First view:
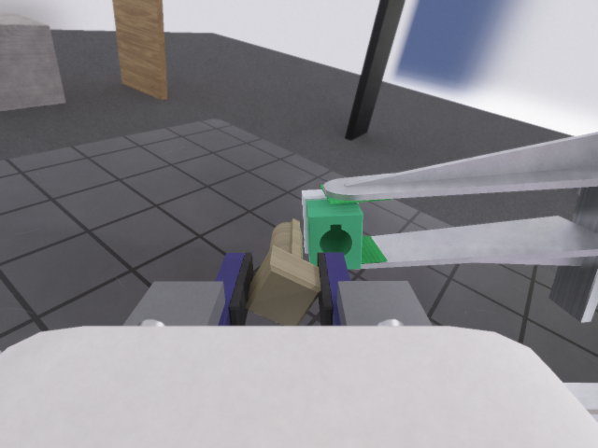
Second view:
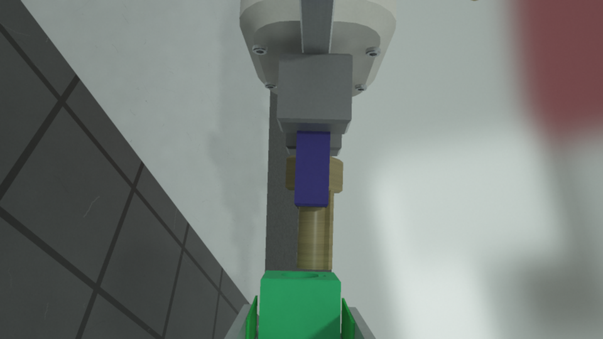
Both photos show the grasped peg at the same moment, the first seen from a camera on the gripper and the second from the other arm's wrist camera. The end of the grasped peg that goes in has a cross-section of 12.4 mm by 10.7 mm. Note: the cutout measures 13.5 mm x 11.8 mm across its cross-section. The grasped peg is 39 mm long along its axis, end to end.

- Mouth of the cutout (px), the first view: [335, 243]
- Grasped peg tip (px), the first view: [287, 236]
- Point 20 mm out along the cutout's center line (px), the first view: [343, 273]
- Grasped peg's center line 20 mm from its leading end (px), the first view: [285, 264]
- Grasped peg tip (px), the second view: [311, 267]
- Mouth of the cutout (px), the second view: [300, 275]
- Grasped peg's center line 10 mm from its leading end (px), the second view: [312, 238]
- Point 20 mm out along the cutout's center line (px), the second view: [302, 208]
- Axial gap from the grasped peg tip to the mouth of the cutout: 0.2 mm
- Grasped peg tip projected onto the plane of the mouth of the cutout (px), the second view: [311, 268]
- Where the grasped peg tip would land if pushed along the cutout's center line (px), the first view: [287, 235]
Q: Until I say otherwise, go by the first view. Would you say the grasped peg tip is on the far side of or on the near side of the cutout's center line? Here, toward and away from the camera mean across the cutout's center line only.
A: Near side
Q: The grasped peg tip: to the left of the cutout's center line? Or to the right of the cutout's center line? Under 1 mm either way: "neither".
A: Left
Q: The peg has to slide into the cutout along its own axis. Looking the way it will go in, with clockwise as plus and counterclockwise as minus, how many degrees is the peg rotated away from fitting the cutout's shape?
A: +31°
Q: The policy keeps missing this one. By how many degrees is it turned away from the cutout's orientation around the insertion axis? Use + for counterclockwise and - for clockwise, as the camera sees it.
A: -31°
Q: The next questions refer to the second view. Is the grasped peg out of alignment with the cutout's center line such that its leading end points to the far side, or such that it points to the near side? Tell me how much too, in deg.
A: 1 deg to the near side
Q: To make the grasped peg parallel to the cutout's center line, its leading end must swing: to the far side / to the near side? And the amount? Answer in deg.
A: 1 deg to the far side
